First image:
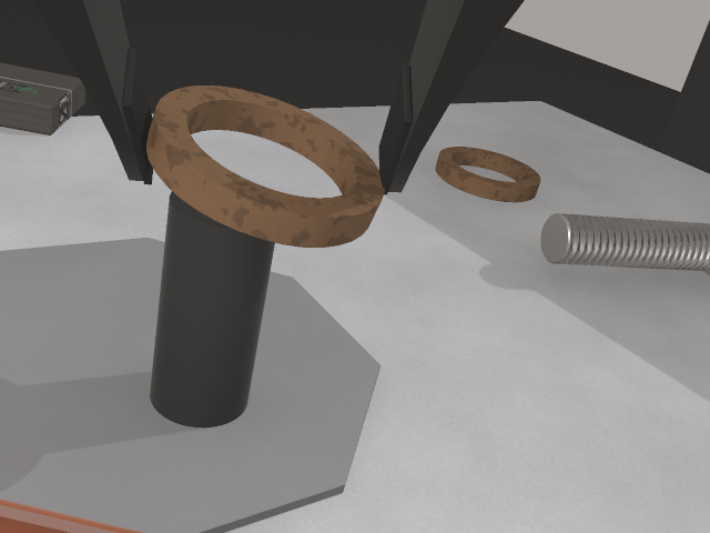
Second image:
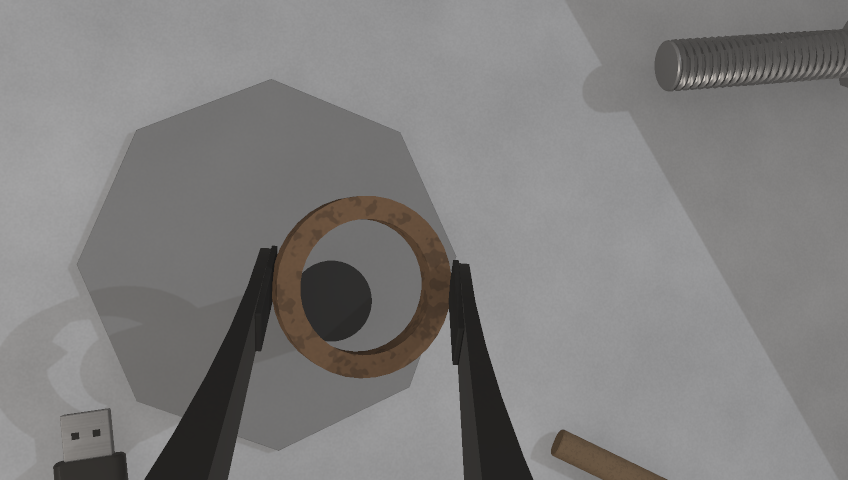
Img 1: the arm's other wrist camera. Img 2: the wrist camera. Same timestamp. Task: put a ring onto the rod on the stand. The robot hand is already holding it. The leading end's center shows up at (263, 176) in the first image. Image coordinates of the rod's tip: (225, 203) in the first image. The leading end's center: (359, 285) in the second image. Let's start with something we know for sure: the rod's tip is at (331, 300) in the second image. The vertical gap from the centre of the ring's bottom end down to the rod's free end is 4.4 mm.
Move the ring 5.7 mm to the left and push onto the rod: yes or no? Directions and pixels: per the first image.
No. Tilt the ring's tail end 10° to the left and 6° further from the camera, pivoting on its leading end. Then make that move, and slide it straight on.
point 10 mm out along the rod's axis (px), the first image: (233, 149)
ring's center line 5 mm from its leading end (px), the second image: (365, 286)
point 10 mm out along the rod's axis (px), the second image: (335, 298)
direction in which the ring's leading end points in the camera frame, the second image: [-0.36, -0.01, 0.93]
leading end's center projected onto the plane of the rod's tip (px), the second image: (357, 286)
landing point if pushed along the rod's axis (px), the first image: (259, 199)
